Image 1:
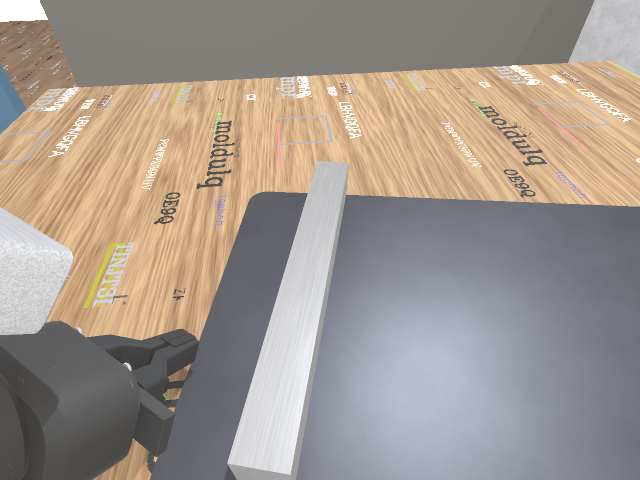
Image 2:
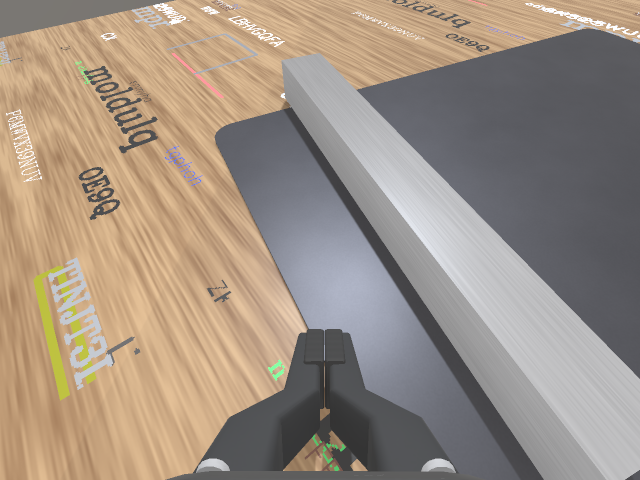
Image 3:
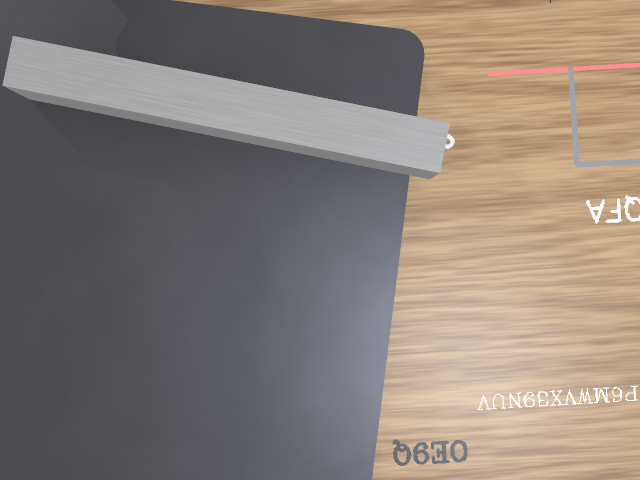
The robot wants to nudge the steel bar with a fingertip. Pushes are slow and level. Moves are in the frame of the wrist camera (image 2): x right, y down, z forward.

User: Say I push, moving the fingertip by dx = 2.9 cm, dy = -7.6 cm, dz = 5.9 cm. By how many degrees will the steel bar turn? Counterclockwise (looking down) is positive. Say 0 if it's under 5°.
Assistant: 0
